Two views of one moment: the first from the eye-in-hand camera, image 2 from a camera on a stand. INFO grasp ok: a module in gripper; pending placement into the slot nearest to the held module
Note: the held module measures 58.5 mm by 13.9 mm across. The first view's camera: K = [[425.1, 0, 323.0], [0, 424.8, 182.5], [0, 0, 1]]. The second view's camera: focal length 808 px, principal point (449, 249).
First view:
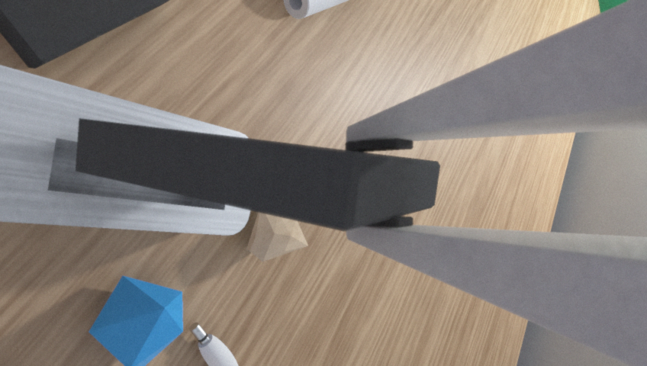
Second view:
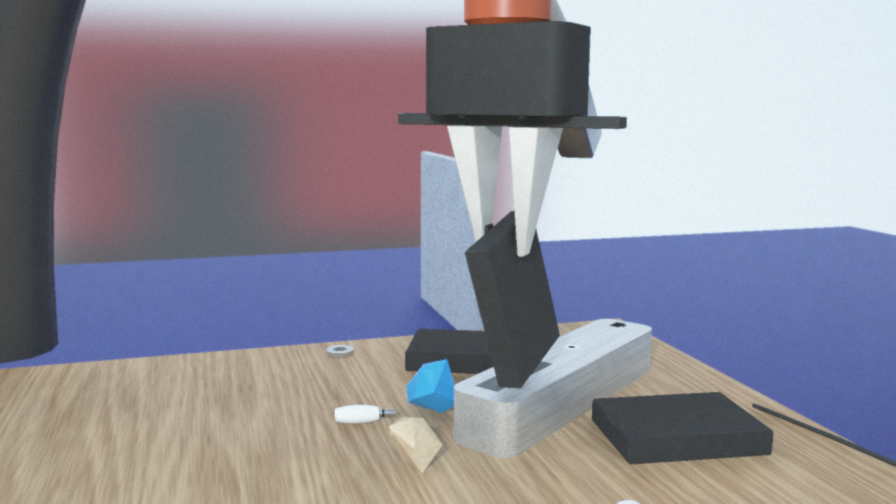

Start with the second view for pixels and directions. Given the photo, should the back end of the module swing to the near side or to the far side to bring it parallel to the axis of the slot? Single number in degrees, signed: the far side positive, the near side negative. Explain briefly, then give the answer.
If it were straight, the module would be seen about 72° from end-on
It's seen about 63° from end-on
Its back end leans 72 - 63 = 9° to the near side, so its leading end points to the far side
=> 9
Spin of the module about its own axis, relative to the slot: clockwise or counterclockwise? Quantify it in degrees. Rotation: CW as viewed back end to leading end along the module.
counterclockwise, 8 deg
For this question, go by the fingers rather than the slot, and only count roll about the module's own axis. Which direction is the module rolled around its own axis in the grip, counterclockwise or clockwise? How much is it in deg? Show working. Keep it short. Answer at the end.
Across its leading end, its midline runs from (521, 361) to (540, 362)
Square in the fingers, that would run from (522, 361) to (540, 362)
So it's rolled about 1° counterclockwise
=> counterclockwise, 1 deg
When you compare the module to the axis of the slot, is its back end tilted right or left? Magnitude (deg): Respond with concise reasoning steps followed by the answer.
Leading end at (531, 361)
50 mm back along its center line: (512, 281)
If it were straight, that would be at (533, 275)
The difference has a component of 20.9 px left
At about 1.82 px/mm, that's 20.9 / 1.82 = 11.5 mm
Its back end leans asin(11.5 / 50) = 13° that way, so its leading end points right
=> left, 13 deg
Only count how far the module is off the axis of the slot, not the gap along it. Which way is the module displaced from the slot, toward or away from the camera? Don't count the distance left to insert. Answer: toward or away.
toward
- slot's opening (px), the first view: (152, 179)
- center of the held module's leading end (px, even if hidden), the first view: (164, 149)
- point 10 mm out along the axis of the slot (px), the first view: (167, 179)
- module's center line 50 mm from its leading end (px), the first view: (294, 170)
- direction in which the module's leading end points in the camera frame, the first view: [-0.87, -0.15, 0.47]
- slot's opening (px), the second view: (515, 374)
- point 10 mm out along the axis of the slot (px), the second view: (515, 357)
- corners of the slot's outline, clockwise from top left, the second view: (474, 385), (531, 358), (553, 363), (497, 391)
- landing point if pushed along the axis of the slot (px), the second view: (530, 377)
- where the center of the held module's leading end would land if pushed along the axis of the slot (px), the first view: (151, 151)
